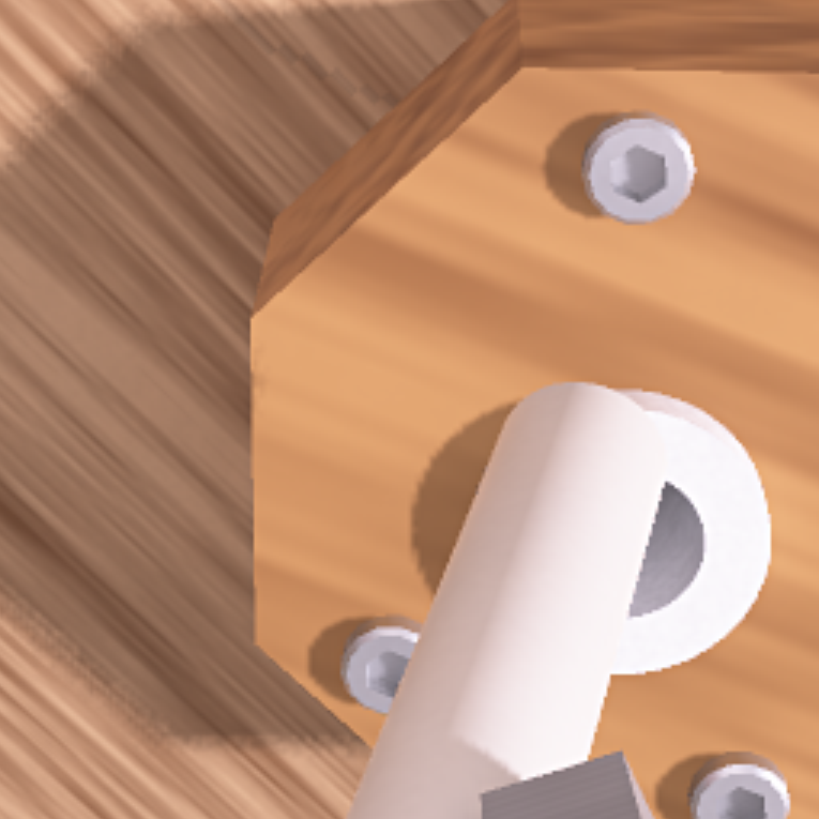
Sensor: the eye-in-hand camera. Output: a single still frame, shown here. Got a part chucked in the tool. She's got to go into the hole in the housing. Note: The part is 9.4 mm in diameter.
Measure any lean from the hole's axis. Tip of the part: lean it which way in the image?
Left
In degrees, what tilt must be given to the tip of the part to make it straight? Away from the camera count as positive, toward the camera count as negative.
+5.4°
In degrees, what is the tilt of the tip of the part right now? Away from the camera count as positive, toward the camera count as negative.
-5.4°
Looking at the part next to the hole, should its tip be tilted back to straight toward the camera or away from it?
Its tip should be tilted back away from the camera.
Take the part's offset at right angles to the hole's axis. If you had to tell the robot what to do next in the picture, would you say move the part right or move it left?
I'd say move it right.
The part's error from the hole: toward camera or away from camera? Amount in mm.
Toward camera, 13.4 mm.
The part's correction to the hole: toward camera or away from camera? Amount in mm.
Away from camera, 13.4 mm.
